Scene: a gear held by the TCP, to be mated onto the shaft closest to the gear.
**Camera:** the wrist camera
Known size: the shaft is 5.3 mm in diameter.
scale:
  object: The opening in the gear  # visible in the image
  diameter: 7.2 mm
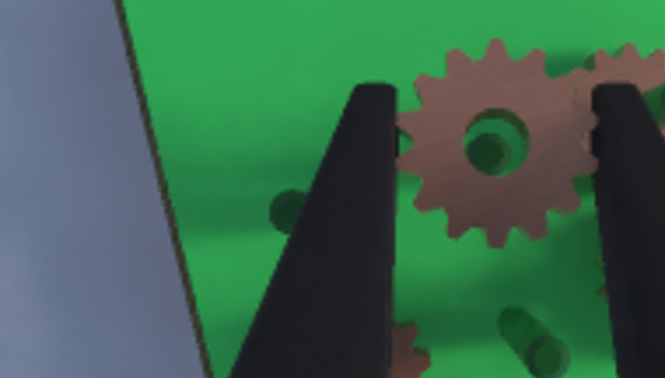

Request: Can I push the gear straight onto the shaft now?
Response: Yes. It's lined up and straight, so push it straight on.

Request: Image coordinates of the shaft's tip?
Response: (489, 154)

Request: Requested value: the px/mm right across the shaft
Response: 8.3

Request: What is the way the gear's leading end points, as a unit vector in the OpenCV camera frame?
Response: [0.00, 0.25, 0.97]

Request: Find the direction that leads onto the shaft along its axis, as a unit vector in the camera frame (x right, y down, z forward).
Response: [-0.02, 0.22, 0.98]

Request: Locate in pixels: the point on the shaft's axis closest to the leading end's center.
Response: (492, 152)
